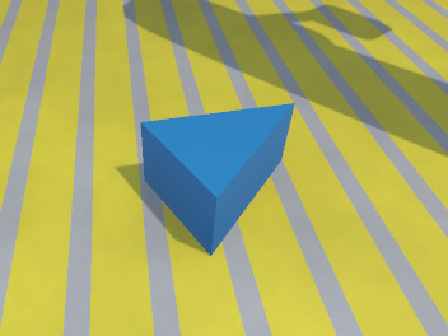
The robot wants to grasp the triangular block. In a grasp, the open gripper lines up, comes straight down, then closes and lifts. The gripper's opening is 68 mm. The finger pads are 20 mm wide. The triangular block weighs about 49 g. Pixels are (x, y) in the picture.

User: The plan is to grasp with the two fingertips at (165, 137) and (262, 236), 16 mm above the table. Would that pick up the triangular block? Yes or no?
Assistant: Yes
